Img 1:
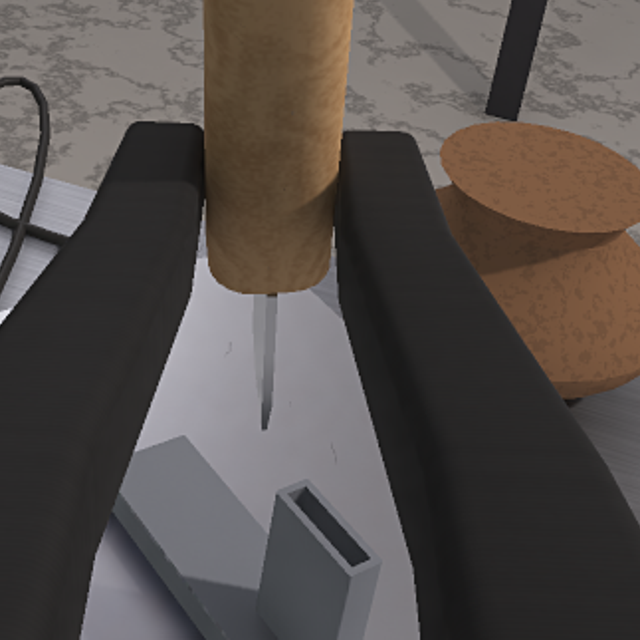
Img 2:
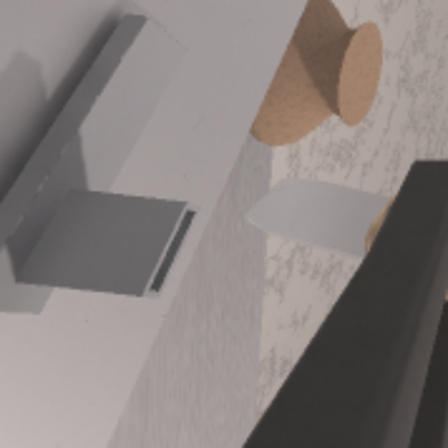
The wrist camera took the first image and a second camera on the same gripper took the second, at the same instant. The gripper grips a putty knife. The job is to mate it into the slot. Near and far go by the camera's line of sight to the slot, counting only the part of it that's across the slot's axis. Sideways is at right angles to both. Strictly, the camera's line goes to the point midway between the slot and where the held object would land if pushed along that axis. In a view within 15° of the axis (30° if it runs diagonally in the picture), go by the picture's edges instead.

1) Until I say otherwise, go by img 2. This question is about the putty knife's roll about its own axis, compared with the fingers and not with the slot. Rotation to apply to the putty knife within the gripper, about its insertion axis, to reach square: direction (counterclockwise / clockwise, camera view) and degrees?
clockwise, 7°

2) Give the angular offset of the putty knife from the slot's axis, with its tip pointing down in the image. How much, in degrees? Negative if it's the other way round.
-7

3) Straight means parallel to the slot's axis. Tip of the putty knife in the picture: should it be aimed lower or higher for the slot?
lower

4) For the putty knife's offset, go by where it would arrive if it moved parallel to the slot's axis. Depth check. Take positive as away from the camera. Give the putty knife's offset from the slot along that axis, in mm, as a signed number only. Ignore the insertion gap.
-5.8

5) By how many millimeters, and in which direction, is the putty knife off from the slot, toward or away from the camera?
5.8 mm toward the camera

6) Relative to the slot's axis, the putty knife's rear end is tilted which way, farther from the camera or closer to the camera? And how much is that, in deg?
closer, 14 deg

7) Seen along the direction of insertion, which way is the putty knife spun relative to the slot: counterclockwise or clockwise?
It's spun clockwise.

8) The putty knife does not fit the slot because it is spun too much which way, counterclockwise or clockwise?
clockwise

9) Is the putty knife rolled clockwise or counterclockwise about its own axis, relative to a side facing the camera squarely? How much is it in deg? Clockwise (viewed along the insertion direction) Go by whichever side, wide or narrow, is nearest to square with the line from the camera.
clockwise, 32 deg
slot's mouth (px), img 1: (328, 525)
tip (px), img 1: (260, 399)
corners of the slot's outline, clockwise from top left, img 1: (286, 493), (305, 486), (371, 558), (352, 567)
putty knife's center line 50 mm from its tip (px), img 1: (271, 136)
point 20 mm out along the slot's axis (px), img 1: (350, 419)
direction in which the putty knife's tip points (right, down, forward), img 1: [-0.03, 0.73, 0.69]
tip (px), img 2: (263, 197)
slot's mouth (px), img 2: (173, 249)
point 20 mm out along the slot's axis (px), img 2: (267, 259)
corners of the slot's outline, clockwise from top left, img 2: (187, 208), (196, 211), (158, 291), (148, 290)
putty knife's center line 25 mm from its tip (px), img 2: (364, 224)
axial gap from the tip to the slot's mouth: 17.5 mm
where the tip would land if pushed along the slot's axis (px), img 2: (181, 188)
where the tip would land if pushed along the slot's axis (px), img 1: (245, 491)

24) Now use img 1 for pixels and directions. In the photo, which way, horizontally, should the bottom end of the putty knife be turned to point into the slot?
Left
